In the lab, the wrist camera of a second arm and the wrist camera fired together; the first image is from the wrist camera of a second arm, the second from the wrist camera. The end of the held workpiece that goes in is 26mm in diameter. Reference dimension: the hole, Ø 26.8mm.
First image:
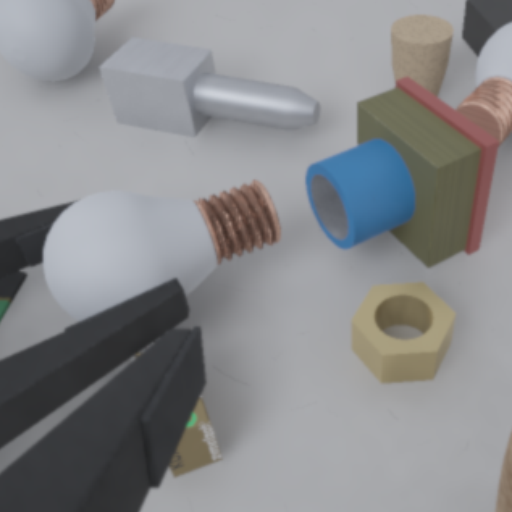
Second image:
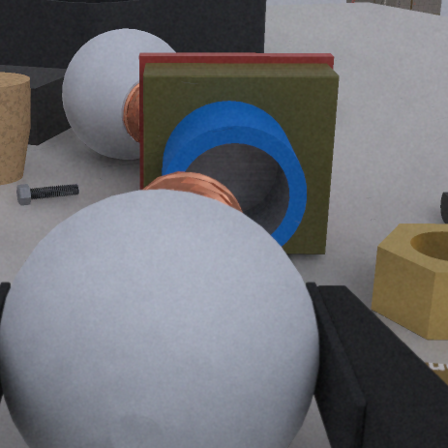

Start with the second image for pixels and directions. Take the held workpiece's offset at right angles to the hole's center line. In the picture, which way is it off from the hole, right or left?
left
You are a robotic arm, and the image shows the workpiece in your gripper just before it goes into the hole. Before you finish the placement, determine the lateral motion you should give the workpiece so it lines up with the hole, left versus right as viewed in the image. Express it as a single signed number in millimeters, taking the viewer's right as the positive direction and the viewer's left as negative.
+11 mm
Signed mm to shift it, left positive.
-11 mm
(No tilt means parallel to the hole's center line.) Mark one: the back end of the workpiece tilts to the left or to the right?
left
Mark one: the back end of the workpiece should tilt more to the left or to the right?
right
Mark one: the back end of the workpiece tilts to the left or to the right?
left
